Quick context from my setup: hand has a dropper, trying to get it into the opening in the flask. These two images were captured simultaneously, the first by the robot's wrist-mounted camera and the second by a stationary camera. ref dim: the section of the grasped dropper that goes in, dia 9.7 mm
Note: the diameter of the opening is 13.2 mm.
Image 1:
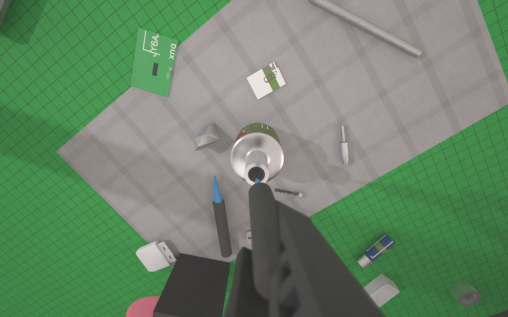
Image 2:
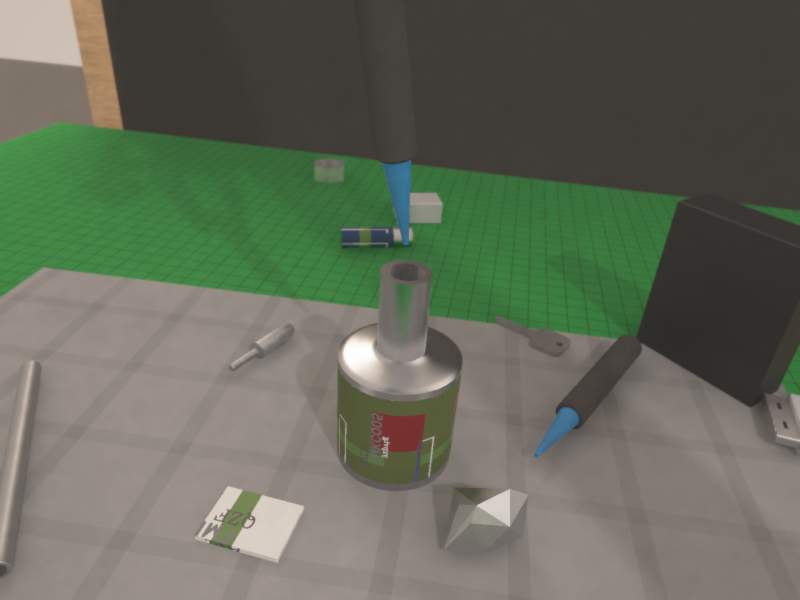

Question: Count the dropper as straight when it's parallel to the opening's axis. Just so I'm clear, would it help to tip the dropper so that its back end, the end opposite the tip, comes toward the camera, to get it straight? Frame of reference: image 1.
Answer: No

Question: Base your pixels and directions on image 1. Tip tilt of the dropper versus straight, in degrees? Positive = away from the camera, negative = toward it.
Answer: +10°

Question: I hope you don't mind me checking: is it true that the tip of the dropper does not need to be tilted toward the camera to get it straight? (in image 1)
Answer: No

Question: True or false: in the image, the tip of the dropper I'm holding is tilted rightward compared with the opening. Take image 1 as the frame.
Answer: False

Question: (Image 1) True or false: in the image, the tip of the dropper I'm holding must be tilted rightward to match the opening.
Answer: True

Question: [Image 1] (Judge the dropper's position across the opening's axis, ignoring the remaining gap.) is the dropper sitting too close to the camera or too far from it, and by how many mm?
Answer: too close to the camera, 1 mm

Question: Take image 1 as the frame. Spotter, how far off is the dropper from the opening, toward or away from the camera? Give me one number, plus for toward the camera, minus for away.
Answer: +1 mm
